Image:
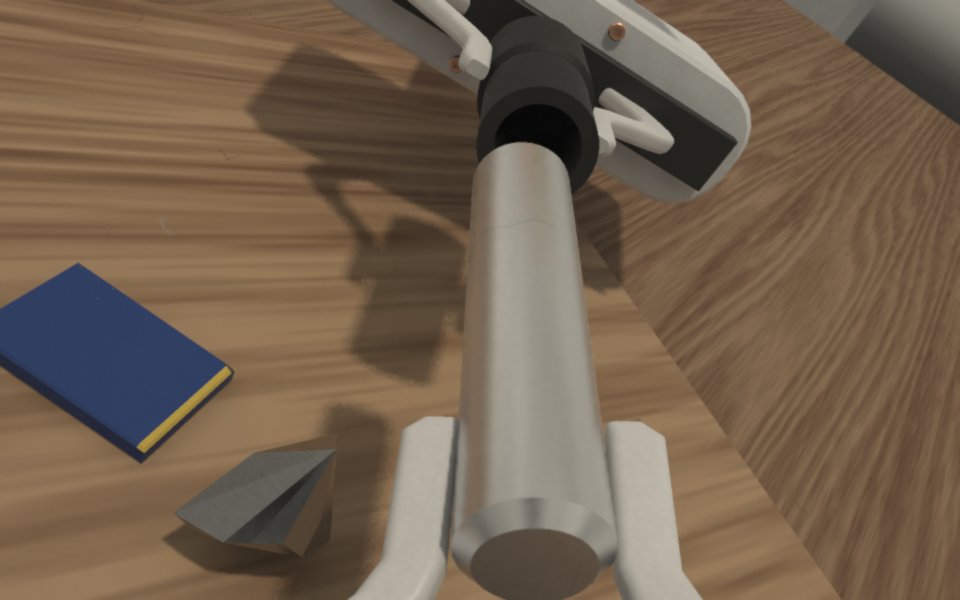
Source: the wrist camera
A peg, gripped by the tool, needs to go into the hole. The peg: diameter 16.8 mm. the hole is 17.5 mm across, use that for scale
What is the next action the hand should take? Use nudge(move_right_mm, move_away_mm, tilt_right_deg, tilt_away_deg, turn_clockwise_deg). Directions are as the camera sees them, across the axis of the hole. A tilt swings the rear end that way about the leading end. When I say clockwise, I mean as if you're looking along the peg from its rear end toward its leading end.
nudge(3.2, 0.6, -1, -8, 0)

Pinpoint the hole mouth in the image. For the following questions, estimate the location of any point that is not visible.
(537, 147)

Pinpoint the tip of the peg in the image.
(520, 180)

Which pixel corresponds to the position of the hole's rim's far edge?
(537, 189)

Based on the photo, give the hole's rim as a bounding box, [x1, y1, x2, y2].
[493, 104, 582, 189]

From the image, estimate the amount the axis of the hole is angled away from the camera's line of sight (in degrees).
19.0

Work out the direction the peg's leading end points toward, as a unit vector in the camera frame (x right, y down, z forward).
[0.02, -0.62, 0.79]

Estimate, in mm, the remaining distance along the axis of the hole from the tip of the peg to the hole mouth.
18.9 mm

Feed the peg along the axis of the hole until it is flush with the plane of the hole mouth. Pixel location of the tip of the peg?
(521, 145)

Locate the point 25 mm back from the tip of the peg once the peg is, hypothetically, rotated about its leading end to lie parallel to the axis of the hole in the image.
(519, 242)
